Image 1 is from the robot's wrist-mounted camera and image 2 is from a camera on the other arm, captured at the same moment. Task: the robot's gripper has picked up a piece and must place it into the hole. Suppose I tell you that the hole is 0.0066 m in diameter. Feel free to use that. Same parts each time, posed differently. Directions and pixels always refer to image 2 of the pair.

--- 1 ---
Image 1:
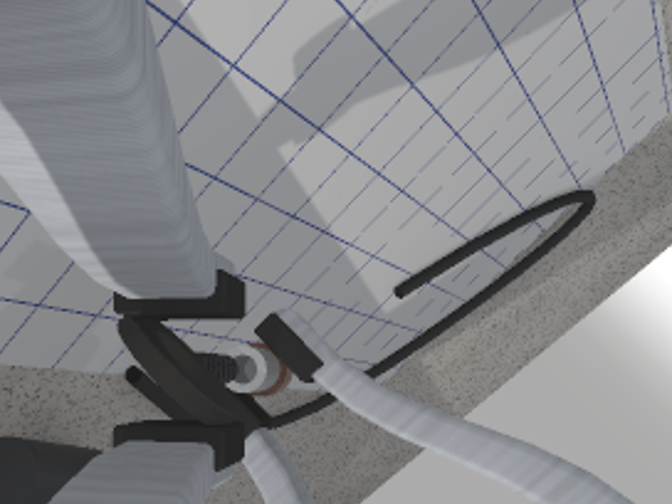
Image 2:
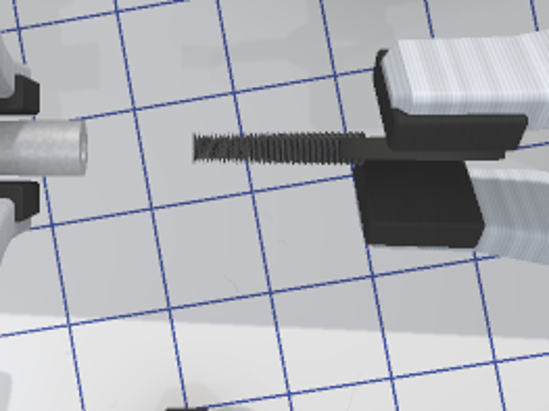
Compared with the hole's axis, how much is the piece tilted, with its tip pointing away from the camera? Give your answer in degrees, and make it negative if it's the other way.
0
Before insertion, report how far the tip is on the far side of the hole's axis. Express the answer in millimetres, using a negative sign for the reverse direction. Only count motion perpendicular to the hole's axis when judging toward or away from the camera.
0.0
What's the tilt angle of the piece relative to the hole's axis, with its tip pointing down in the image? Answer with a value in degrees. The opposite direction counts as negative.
0

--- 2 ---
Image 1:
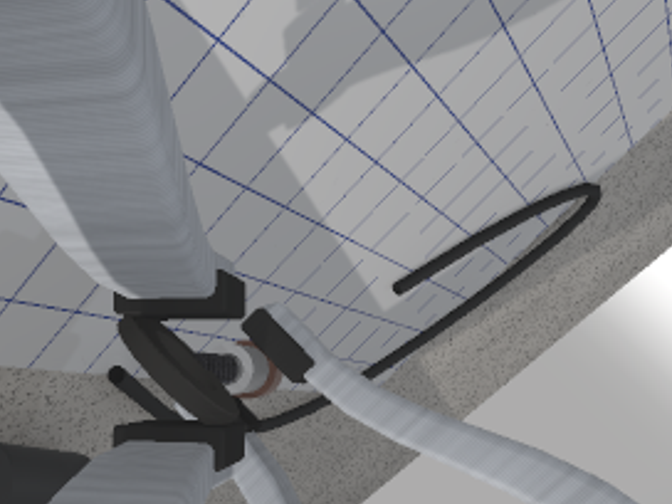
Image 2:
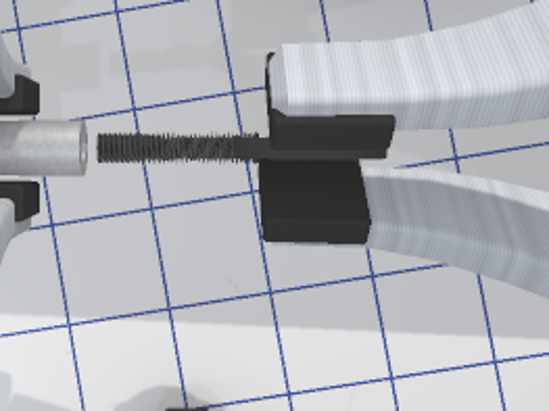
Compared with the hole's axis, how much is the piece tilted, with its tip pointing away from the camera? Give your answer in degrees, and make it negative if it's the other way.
0
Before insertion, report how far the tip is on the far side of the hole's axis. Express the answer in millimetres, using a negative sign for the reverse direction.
0.0
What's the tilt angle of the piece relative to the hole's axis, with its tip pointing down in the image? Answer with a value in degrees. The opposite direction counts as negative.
0

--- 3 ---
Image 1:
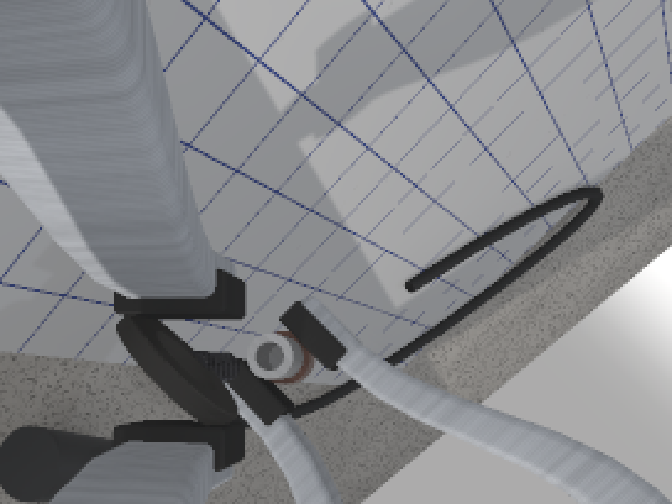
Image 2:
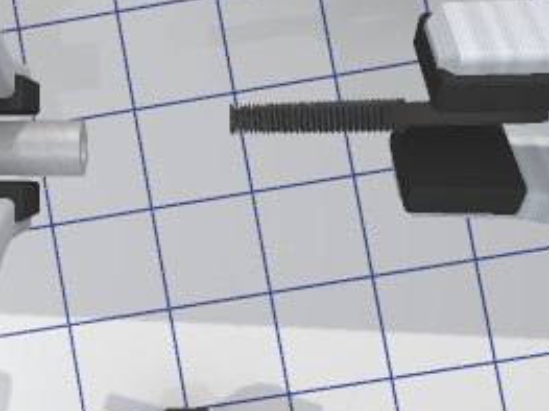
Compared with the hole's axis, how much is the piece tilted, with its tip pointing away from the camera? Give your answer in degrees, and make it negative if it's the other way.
0
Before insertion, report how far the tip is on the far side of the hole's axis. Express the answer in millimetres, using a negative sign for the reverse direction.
1.5
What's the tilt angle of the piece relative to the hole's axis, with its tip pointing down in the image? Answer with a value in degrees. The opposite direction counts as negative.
1
